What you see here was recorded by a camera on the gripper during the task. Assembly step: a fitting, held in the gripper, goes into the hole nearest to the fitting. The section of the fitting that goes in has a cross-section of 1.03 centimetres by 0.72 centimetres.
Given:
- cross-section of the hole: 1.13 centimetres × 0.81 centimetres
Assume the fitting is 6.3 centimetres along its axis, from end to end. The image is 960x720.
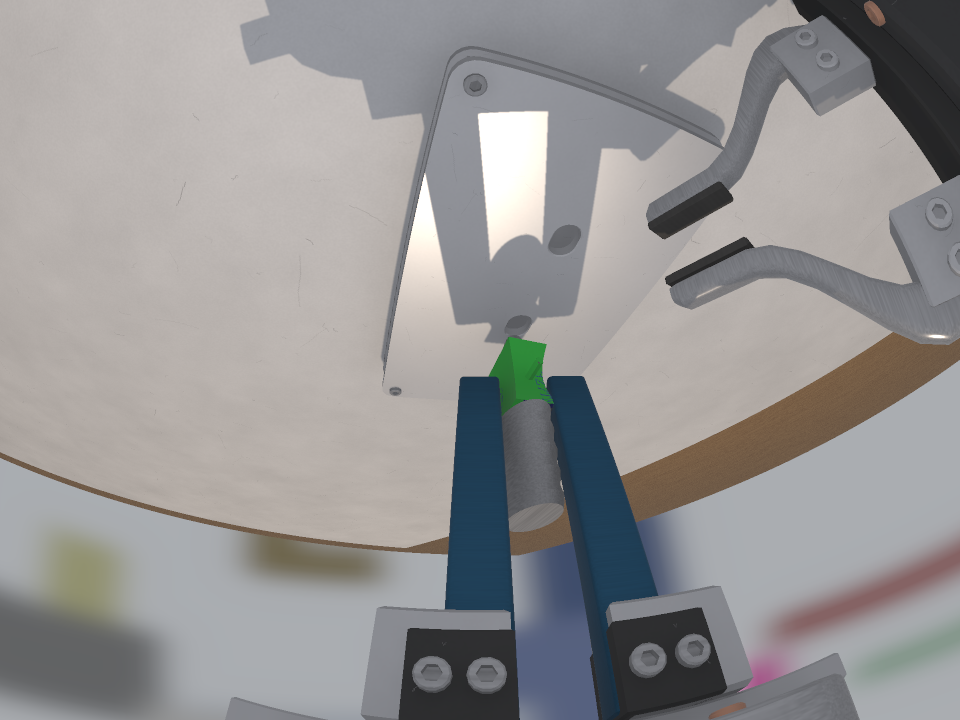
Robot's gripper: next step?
Tilt the fitting's back end 7.4° away from the viewer, pivoting on its tip. Move the fitting 3 mm to the right and 5 mm toward the viewer. Then push it straight in.

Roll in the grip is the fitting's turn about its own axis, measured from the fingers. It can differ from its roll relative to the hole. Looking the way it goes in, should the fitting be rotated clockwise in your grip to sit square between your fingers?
No

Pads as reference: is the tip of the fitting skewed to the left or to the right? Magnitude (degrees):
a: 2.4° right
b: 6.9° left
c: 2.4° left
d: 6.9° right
c
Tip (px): [512, 341]
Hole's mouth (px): [518, 326]
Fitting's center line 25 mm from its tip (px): [520, 401]
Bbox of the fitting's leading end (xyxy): [504, 334, 520, 348]
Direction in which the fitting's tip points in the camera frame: [-0.04, -0.76, 0.65]
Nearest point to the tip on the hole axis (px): [519, 332]
